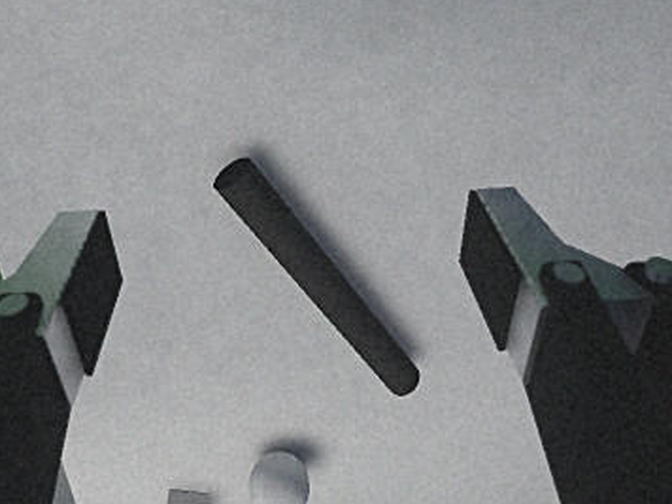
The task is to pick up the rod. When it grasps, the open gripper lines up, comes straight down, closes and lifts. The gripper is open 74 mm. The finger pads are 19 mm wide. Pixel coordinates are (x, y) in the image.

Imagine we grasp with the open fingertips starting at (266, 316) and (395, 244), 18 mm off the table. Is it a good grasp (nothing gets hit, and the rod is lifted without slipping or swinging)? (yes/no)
no
